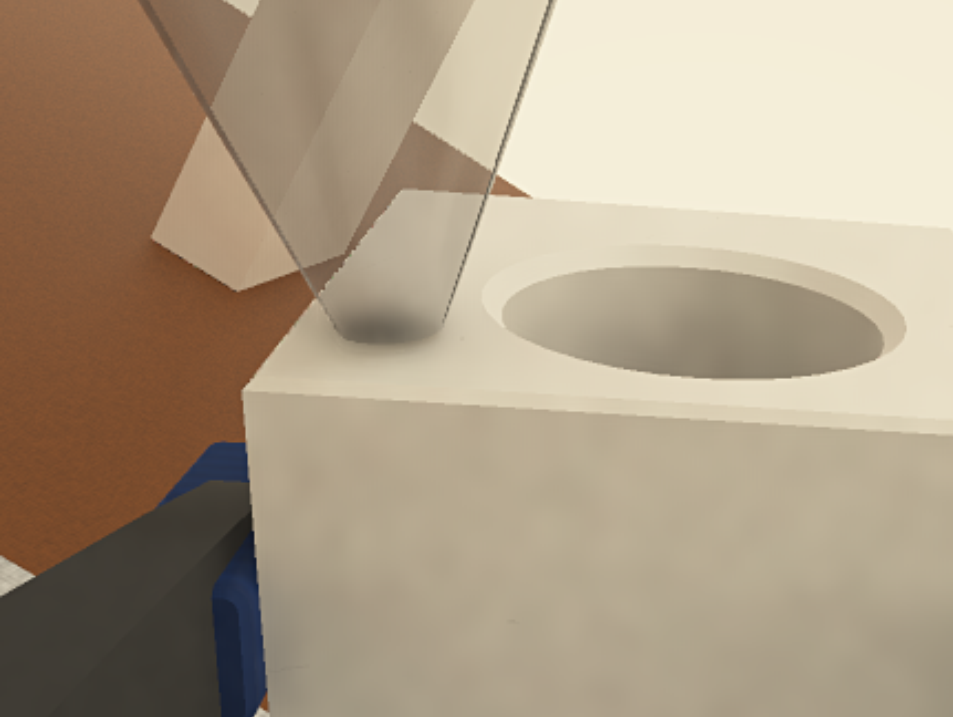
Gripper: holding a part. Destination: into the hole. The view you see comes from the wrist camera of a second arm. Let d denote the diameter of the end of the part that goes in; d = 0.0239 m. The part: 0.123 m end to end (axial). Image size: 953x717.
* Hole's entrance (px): (695, 303)
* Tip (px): (390, 326)
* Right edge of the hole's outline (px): (882, 311)
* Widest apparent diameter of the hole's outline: 386 px
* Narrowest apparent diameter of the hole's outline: 118 px
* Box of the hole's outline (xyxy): [501, 250, 886, 371]
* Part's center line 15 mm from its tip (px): (361, 48)

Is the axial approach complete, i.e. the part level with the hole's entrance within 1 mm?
Yes
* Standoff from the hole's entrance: 0.3 mm
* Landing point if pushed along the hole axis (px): (391, 332)

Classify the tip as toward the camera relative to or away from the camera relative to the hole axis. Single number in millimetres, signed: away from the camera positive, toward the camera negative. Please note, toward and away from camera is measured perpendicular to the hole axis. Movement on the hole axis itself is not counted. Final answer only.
-8.1

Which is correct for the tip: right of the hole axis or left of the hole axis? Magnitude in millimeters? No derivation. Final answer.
Left, 18.2 mm

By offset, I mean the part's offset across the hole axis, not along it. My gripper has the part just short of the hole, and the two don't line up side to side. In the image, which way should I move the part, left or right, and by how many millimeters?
Right, 18.2 mm

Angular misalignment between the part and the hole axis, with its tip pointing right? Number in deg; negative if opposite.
4
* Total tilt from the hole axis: 4°
